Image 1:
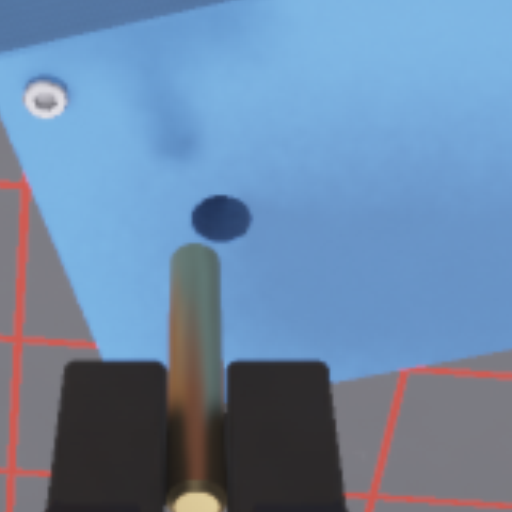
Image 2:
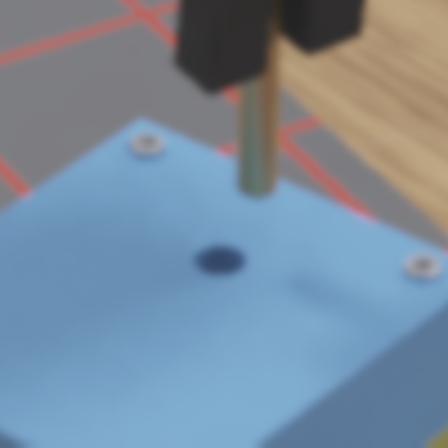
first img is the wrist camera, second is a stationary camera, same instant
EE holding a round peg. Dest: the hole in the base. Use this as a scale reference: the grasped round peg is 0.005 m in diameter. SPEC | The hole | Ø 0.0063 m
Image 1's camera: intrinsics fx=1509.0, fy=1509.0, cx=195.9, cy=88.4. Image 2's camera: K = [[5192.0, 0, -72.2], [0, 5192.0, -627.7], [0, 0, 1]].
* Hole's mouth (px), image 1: (221, 219)
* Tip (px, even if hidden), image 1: (194, 258)
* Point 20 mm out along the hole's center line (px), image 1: (223, 355)
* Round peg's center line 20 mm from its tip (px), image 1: (195, 402)
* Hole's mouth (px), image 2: (220, 260)
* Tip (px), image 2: (256, 191)
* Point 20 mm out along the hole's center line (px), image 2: (217, 116)
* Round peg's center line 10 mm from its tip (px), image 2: (258, 120)
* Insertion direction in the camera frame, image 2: [0.04, 0.91, 0.41]
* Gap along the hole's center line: 10.5 mm
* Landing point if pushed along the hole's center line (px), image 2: (257, 266)
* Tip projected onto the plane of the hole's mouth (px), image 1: (194, 192)
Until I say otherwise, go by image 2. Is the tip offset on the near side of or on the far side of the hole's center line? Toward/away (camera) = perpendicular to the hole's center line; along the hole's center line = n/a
Near side
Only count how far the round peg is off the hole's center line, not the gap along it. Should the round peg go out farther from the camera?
Yes
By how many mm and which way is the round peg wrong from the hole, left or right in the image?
4.4 mm right
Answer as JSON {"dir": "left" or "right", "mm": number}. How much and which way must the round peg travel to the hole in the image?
{"dir": "left", "mm": 4.4}
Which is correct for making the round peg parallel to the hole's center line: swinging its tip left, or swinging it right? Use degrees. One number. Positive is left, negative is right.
-1
